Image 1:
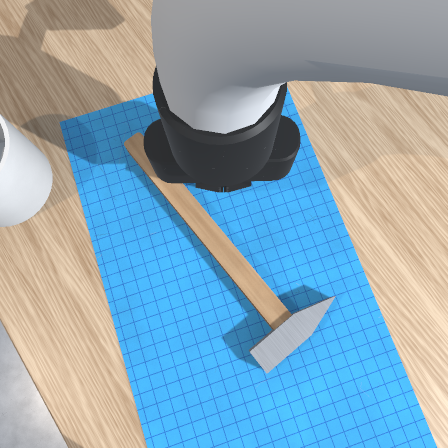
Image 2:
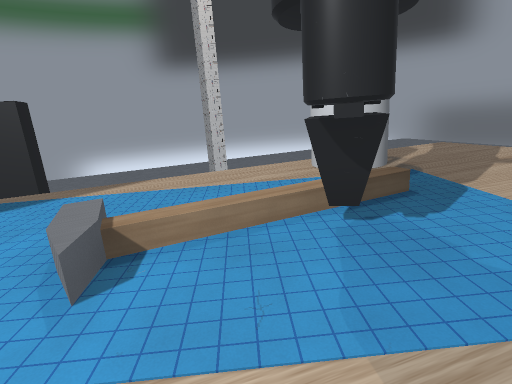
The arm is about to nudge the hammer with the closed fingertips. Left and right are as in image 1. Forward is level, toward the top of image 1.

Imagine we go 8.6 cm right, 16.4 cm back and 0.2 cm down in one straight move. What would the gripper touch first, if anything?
The hammer
